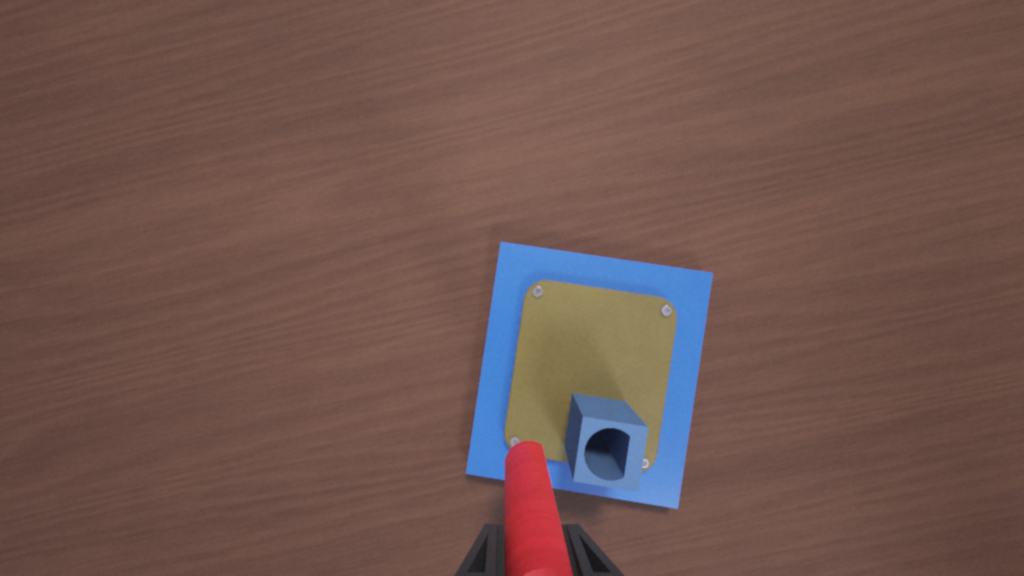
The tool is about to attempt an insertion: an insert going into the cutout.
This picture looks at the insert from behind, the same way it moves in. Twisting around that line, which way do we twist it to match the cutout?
Clockwise.

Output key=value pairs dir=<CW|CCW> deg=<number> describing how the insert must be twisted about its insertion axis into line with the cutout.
dir=CW deg=9

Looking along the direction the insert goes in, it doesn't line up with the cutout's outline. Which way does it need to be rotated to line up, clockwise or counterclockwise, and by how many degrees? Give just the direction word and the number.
clockwise 9

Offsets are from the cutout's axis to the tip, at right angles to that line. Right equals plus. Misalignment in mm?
-28 mm

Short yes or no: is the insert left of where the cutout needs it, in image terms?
Yes

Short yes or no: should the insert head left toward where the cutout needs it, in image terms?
No

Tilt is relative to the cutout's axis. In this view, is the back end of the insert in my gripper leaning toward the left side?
No
